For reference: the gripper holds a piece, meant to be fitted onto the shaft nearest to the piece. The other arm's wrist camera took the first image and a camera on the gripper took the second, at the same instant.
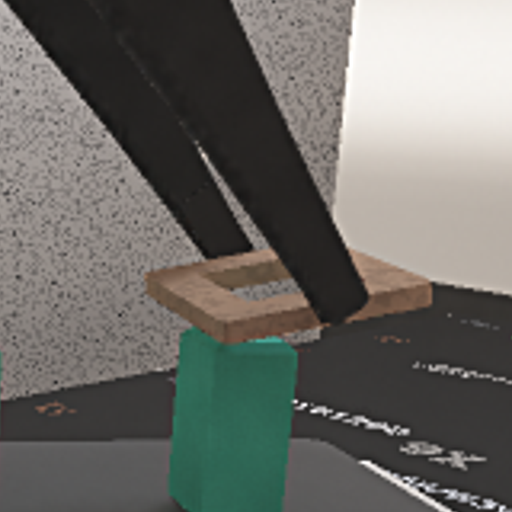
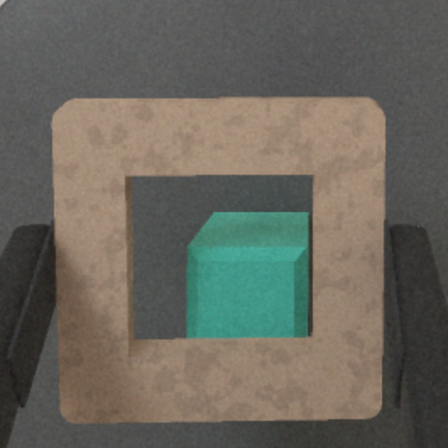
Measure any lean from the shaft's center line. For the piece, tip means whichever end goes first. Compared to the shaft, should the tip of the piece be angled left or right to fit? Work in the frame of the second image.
Right.
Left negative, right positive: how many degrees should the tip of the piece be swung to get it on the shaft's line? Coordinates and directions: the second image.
2°
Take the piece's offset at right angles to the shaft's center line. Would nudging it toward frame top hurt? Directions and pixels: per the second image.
Yes
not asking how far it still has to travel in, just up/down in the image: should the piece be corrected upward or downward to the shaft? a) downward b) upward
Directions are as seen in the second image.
a
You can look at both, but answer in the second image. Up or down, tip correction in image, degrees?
Down 11°
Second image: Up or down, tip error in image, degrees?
Up 11°
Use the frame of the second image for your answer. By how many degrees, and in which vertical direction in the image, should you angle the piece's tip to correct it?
11° down
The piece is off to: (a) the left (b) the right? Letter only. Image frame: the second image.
a
